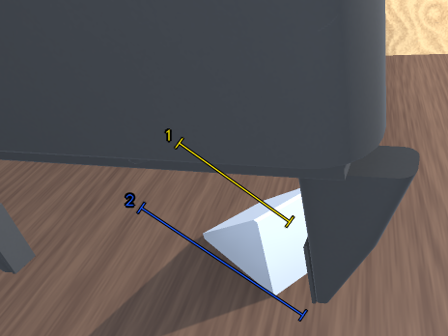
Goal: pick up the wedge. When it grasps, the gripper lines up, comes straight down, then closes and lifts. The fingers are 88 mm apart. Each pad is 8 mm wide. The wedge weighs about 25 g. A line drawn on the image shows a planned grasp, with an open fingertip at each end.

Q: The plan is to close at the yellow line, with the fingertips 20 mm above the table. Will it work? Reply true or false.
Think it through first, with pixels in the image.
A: Open fingertips: (179, 143) and (289, 221)
Way in: a finger hits the wedge at (298, 194).
Answer: false
